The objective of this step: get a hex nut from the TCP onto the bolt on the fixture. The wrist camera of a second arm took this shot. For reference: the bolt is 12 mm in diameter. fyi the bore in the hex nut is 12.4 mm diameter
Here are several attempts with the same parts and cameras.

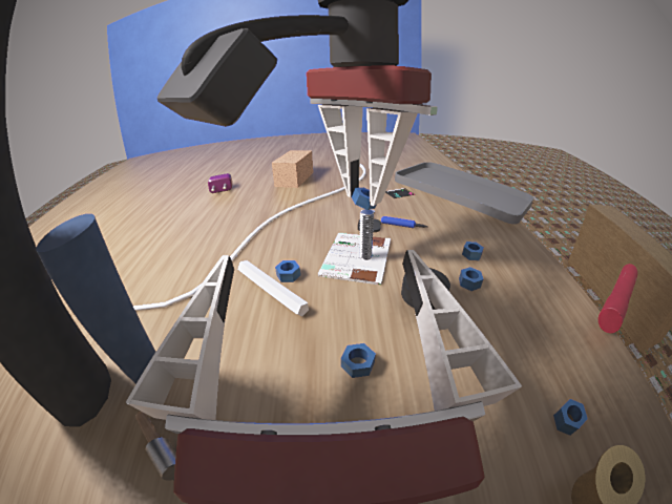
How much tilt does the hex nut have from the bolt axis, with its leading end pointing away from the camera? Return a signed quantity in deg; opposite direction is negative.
+1

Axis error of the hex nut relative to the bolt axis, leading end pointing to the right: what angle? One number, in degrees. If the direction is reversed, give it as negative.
-21

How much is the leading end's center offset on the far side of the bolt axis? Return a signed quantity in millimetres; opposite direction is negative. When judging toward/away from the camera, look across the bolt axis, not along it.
+2.1

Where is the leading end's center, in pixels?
[363, 203]

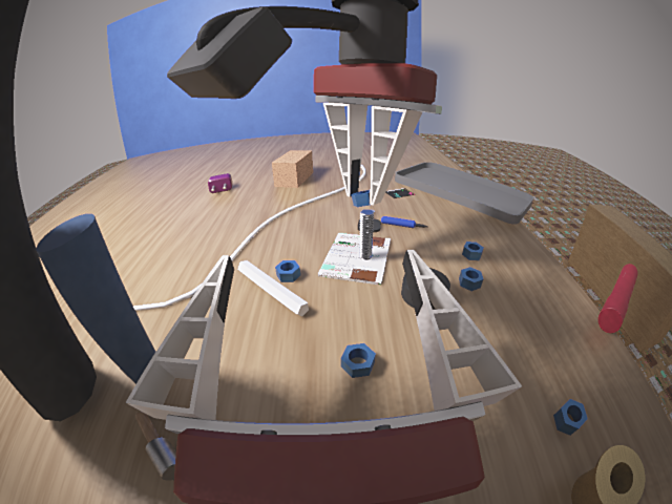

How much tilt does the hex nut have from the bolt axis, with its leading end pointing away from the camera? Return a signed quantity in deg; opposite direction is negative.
-15

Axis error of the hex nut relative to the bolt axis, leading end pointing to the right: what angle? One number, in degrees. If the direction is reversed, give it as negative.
+13

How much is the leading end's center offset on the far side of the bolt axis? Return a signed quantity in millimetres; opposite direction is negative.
-1.4

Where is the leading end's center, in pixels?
[366, 203]

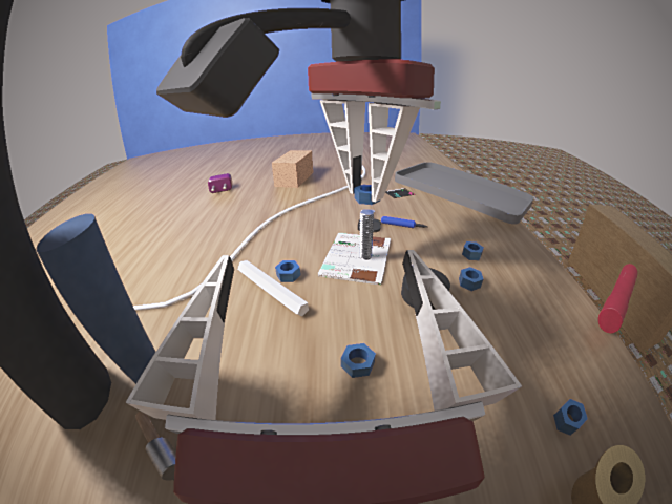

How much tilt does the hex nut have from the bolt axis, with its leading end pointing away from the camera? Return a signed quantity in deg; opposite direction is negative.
0

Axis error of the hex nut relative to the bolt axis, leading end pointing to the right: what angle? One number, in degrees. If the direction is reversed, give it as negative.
0

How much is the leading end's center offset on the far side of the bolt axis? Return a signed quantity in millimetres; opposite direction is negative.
0.0

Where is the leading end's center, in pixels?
[367, 200]

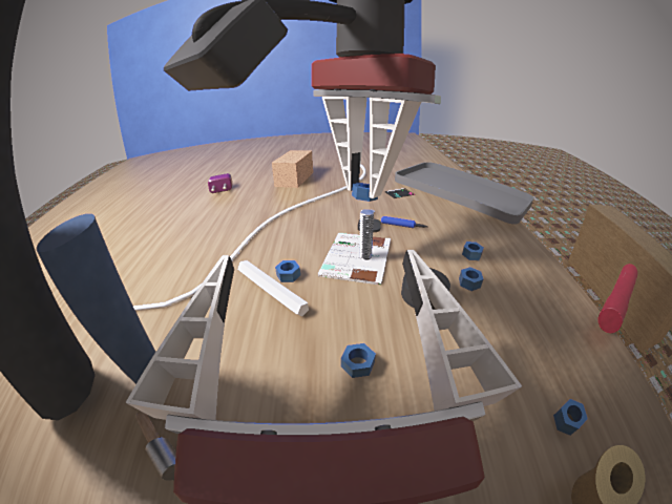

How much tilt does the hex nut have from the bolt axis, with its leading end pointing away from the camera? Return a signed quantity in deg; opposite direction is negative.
-8

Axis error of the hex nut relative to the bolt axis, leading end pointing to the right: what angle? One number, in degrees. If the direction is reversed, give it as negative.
-6

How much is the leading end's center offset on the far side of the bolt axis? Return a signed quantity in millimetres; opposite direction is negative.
-1.3

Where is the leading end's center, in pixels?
[364, 197]

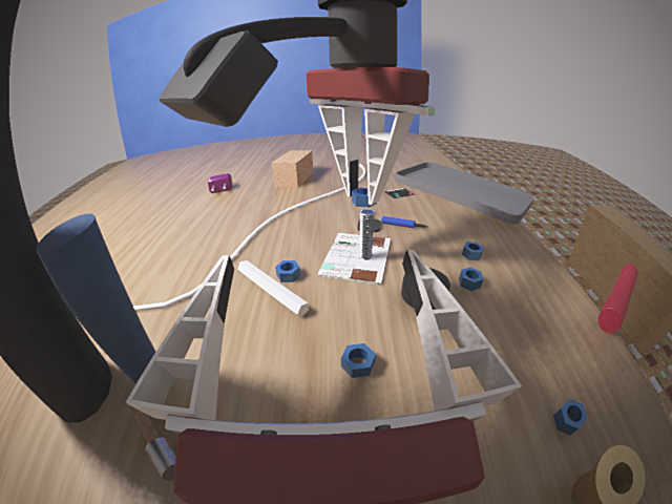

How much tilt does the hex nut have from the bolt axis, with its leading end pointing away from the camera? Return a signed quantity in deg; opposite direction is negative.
0

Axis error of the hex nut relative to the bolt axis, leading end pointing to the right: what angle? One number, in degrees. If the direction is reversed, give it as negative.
0

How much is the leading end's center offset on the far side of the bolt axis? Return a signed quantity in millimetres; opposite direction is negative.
+5.0

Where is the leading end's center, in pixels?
[364, 202]

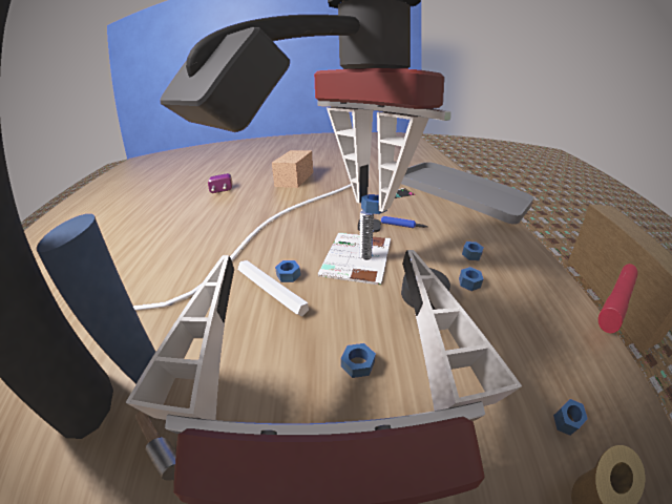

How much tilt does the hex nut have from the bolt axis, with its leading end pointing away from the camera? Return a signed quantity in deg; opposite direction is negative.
-4

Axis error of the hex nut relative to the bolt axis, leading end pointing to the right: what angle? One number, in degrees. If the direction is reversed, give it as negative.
-2

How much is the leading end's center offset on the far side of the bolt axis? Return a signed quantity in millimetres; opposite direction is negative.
-5.7

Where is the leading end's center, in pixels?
[374, 209]

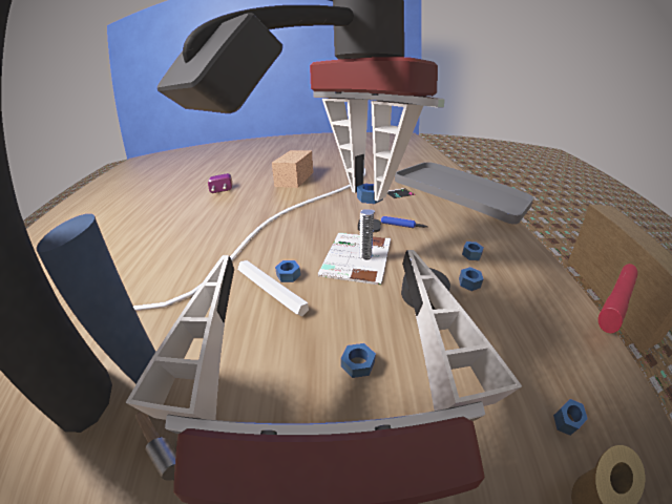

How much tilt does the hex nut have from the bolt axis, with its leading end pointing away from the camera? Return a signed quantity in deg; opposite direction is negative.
0

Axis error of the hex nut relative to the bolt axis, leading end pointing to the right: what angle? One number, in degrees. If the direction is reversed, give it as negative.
0

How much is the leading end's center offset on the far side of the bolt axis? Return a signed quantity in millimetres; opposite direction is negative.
-1.5

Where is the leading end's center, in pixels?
[369, 199]

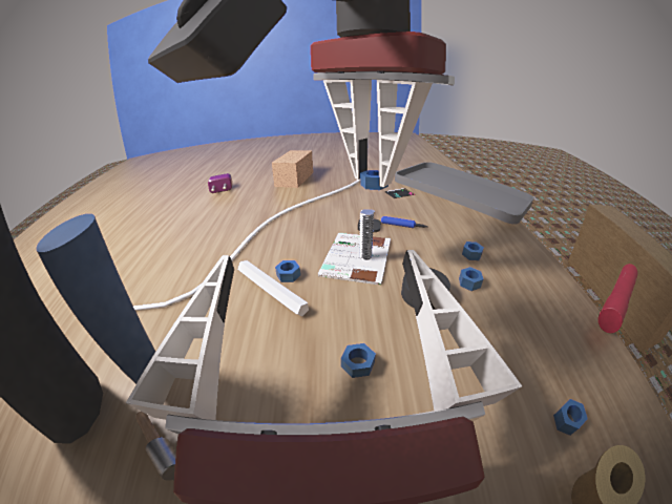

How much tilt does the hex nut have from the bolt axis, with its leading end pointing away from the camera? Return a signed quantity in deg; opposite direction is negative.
-2

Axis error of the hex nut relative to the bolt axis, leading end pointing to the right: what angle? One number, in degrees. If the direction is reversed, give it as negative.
+1

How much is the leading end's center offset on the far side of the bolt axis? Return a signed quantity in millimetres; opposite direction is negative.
-10.2

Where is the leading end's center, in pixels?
[374, 186]
